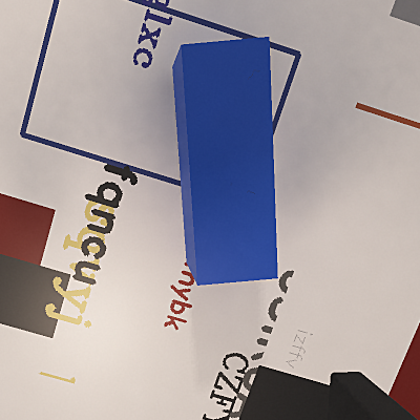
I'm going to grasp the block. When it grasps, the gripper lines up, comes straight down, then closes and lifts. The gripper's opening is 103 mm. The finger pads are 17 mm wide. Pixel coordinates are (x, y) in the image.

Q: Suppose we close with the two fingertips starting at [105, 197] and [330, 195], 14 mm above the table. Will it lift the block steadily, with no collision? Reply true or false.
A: true
